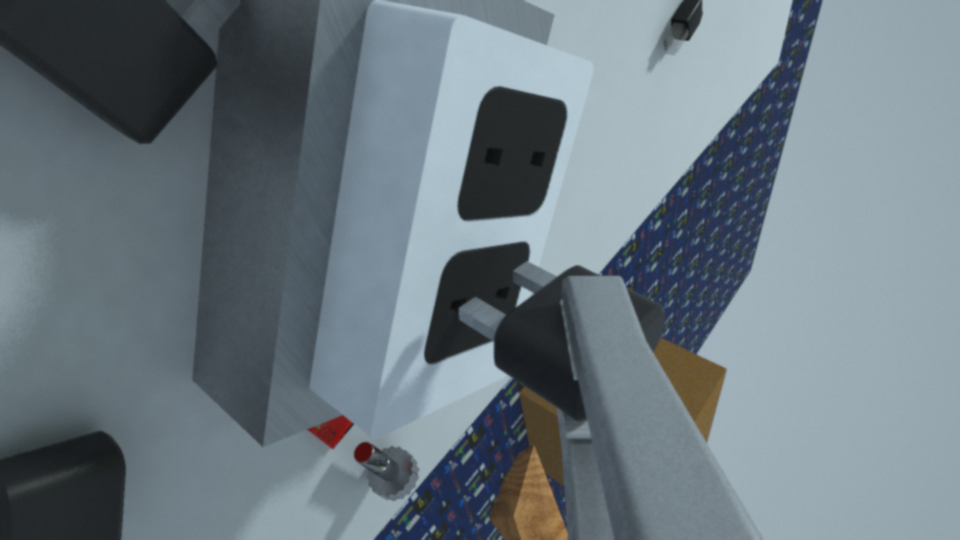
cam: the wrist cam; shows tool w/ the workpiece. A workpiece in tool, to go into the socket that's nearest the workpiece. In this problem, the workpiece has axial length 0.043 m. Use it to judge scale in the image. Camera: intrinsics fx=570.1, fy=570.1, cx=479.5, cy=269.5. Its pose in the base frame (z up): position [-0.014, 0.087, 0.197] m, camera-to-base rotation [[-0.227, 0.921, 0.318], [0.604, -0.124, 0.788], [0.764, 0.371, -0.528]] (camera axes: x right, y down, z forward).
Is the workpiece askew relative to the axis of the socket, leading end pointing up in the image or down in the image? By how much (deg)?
3 degrees up
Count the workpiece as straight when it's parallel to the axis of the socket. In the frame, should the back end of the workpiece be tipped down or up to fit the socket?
up
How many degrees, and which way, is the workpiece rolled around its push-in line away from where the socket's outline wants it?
22° counterclockwise.
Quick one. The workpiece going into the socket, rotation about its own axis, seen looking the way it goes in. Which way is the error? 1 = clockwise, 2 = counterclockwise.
2
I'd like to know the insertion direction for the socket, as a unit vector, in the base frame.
[0.00, 0.00, -1.00]
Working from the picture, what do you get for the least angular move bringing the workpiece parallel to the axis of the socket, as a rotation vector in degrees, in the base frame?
[-2, -2, 0]
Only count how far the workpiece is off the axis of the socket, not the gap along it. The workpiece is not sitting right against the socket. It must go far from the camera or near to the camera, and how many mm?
Far from the camera, by 10.8 mm.
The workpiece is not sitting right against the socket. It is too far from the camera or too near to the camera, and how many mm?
Too near to the camera, by 10.8 mm.
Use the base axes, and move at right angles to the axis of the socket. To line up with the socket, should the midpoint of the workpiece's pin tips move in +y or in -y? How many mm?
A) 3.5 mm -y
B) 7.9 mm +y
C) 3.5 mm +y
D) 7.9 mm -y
B
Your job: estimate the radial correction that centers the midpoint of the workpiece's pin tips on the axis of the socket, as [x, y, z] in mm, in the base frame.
[8.7, 7.9, 0.0]
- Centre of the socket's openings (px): (481, 300)
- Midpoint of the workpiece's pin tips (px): (493, 288)
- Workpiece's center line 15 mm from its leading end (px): (536, 312)
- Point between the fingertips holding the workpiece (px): (585, 330)
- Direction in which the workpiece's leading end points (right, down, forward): [-0.74, -0.41, 0.54]
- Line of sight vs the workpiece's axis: 59 degrees
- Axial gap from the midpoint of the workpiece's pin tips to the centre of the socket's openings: 8.2 mm
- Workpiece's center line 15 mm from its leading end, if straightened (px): (537, 310)
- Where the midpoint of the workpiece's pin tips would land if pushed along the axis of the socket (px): (471, 277)
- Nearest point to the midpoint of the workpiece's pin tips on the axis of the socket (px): (502, 311)
